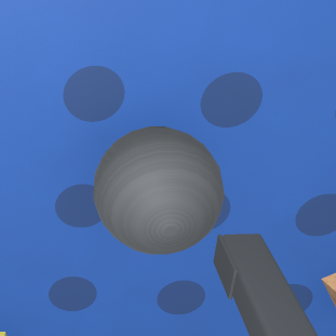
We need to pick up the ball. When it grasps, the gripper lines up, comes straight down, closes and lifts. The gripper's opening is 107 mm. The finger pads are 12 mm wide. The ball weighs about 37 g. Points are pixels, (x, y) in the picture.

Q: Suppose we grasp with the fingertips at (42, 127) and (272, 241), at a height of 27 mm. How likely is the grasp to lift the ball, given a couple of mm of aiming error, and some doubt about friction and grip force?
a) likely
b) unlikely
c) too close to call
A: a
